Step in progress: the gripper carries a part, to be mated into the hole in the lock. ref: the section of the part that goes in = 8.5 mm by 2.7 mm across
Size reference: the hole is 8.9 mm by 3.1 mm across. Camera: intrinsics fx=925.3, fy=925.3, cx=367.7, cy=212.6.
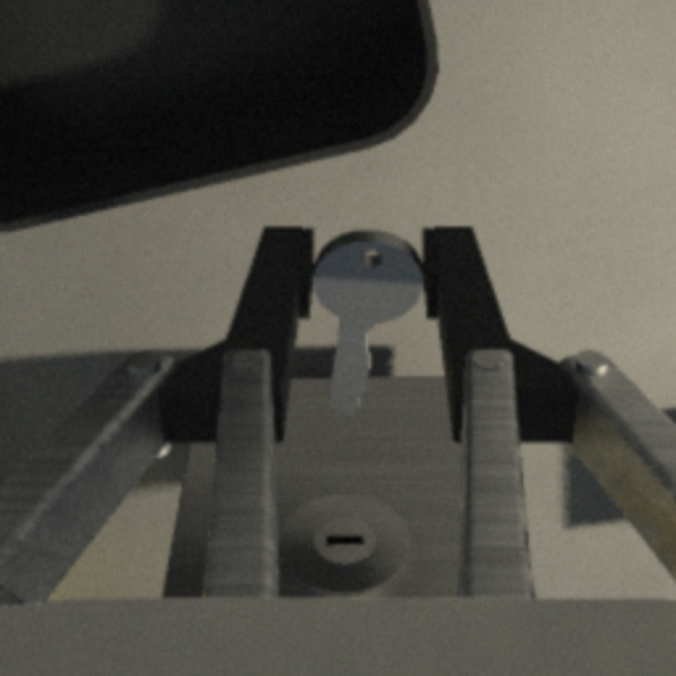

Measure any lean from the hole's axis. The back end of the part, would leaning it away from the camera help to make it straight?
Yes
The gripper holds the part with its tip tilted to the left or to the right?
The tip is tilted to the left.
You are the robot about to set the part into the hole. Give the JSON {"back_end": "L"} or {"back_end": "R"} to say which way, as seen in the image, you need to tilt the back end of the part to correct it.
{"back_end": "L"}
